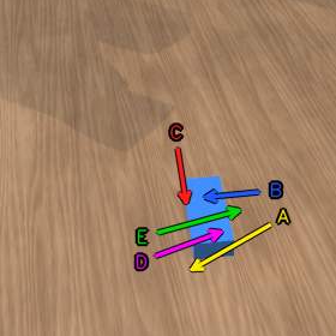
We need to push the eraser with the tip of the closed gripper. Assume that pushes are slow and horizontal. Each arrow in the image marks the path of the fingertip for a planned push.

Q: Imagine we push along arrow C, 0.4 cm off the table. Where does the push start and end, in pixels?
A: From (177, 149) to (186, 202)

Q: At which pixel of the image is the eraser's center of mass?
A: (207, 215)

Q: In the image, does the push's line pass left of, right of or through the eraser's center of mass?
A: Left of it

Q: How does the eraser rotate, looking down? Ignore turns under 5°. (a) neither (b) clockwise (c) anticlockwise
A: c
